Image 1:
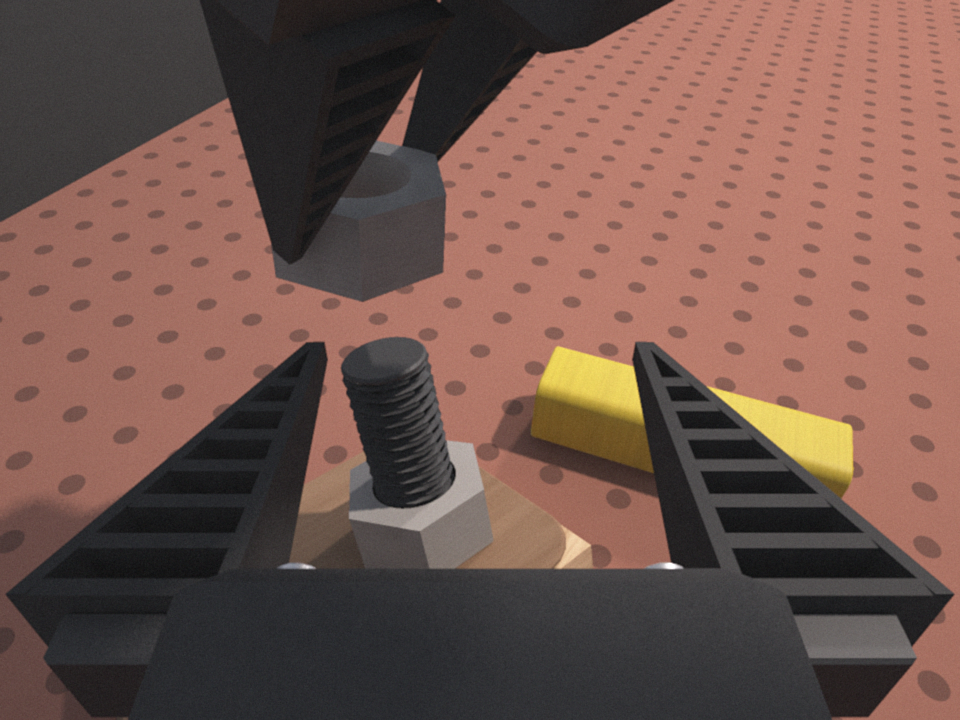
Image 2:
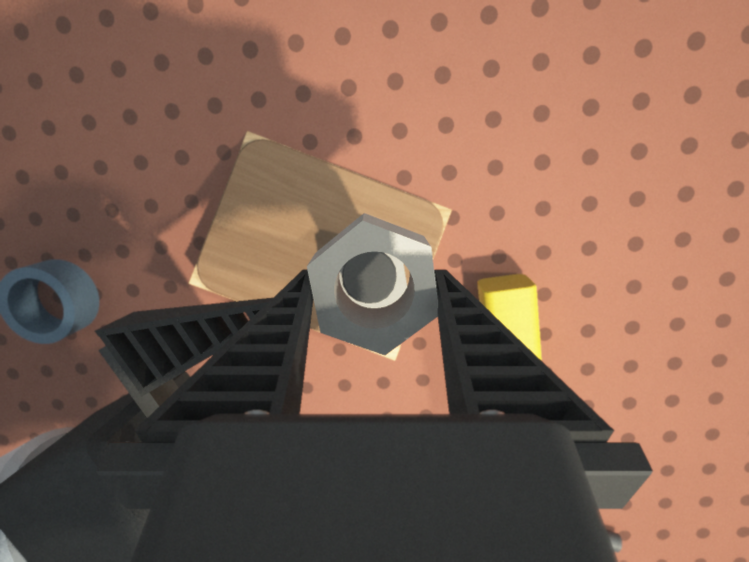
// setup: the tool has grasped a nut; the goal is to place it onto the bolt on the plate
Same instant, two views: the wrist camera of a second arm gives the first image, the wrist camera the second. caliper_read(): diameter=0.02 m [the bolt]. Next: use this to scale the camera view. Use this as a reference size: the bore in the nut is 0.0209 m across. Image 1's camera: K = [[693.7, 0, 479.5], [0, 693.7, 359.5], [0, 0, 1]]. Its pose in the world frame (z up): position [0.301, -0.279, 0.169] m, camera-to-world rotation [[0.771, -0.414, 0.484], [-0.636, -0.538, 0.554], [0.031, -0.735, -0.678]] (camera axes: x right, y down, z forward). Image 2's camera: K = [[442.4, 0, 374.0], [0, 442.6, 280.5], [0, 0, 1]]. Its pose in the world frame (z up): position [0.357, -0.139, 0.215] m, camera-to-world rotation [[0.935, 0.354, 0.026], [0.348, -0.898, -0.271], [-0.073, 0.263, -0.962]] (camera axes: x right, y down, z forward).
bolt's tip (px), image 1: (383, 356)
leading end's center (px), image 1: (359, 251)
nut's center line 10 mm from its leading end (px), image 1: (357, 207)
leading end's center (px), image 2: (374, 274)
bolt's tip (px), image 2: (369, 276)
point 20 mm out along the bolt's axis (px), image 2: (370, 275)
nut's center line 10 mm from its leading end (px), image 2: (374, 283)
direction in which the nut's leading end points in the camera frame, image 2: [0.00, -0.26, 0.97]
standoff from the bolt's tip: 24.3 mm
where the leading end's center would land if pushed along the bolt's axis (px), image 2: (372, 275)
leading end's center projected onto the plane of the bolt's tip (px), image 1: (385, 354)
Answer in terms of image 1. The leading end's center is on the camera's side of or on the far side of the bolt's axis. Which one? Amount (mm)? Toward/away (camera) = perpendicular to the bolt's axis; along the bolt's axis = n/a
0.9 mm to the far side
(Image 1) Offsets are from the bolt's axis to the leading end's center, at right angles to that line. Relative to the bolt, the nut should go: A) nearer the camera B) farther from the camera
A
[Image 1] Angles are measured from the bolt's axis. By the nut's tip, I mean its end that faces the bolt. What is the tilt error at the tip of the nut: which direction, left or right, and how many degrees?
Left, 10°
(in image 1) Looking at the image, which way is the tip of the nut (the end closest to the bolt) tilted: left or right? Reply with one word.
left
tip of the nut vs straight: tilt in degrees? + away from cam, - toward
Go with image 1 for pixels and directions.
+12°
